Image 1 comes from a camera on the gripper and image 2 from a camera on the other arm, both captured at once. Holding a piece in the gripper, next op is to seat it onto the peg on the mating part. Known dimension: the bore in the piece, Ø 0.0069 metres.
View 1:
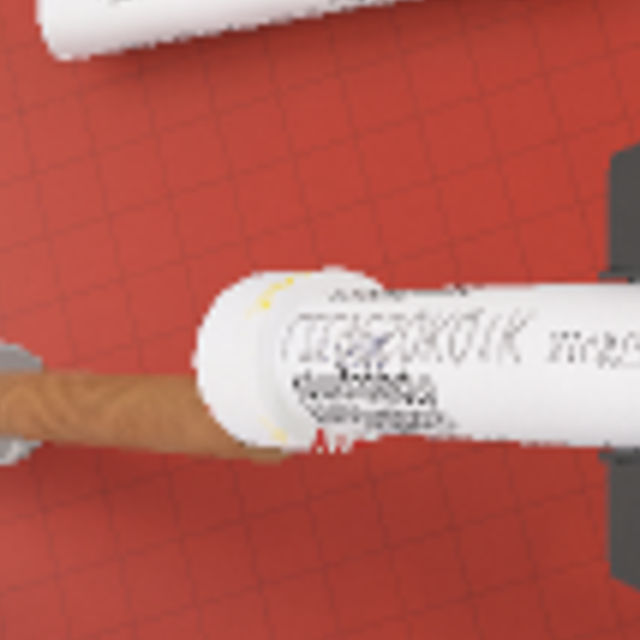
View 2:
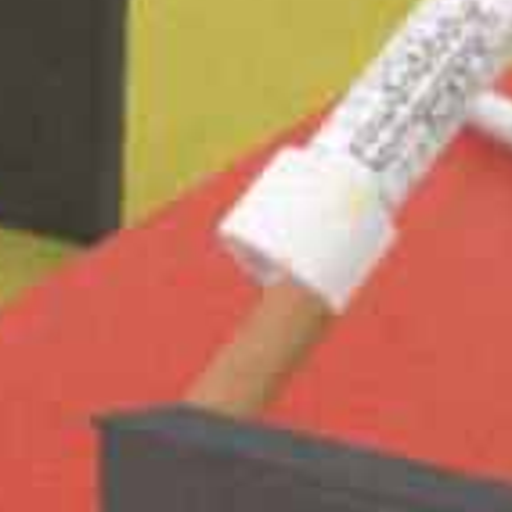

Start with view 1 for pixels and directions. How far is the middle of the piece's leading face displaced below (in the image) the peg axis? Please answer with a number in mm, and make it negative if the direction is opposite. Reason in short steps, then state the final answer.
Leading end at (273, 359), peg at (271, 420)
Gap along the axis ≈ 0.1 mm
Pushed straight on, it lands at (272, 359)
Its miss has a component of 60.1 px toward the top of the picture
Scale that way ≈ 13.13 px/mm
Offset = 60.1 / 13.13 = 4.6 mm
=> -4.6
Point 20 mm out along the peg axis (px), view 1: (403, 428)
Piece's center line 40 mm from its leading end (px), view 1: (568, 364)
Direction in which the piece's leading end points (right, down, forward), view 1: [-0.61, 0.00, 0.79]
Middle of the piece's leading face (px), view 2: (274, 276)
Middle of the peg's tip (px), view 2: (309, 298)
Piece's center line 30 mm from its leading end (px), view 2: (463, 33)
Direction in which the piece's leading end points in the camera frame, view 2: [-0.61, 0.74, -0.27]
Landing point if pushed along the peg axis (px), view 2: (273, 277)
